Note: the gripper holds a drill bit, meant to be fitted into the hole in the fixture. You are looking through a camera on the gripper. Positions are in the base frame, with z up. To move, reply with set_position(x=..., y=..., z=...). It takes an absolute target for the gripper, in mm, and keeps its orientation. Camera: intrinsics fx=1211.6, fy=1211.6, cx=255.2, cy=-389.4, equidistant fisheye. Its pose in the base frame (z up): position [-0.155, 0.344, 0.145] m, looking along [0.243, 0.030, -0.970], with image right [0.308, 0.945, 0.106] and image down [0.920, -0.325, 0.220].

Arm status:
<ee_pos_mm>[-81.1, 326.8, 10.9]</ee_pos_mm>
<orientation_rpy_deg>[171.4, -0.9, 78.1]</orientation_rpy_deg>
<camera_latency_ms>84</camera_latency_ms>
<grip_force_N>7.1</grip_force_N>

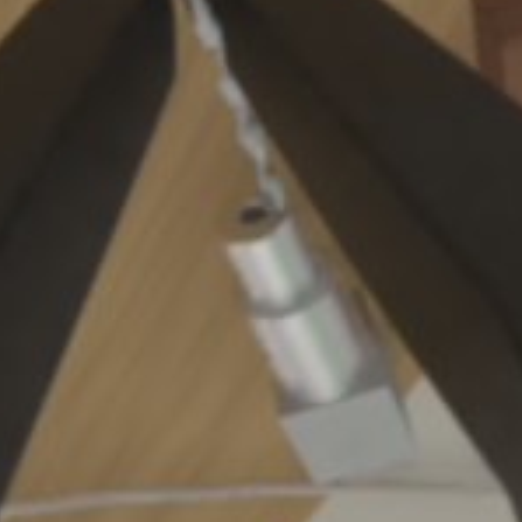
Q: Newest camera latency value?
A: 84 ms

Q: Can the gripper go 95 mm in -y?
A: set_position(x=-81.1, y=231.8, z=10.9)

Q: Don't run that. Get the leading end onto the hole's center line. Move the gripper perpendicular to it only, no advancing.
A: set_position(x=-81.1, y=323.1, z=10.1)
